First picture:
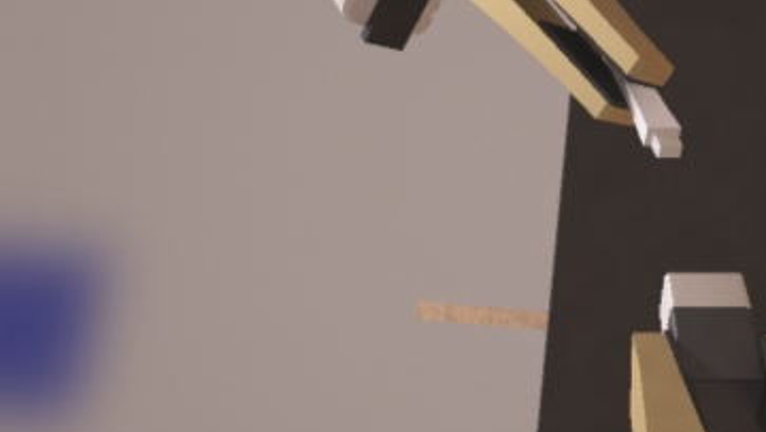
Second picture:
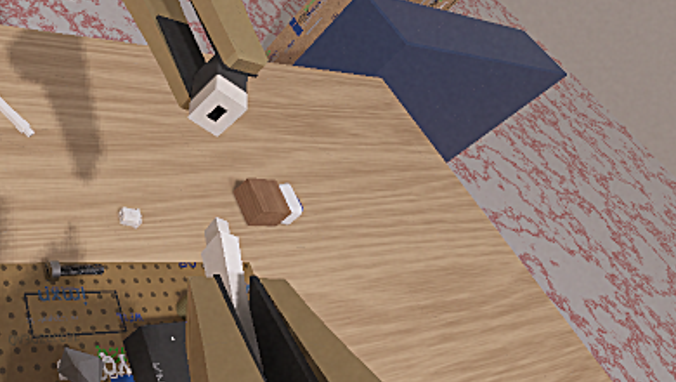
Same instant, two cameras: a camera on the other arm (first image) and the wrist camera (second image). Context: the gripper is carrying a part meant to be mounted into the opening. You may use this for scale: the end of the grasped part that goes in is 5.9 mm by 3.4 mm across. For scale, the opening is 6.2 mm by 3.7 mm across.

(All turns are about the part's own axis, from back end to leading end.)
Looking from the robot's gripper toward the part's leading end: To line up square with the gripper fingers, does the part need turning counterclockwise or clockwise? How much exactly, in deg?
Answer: Counterclockwise, 26 degrees
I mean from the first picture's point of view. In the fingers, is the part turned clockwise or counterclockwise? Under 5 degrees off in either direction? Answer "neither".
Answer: Counterclockwise
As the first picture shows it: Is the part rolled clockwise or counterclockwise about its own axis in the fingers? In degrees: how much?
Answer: Counterclockwise, 26 degrees
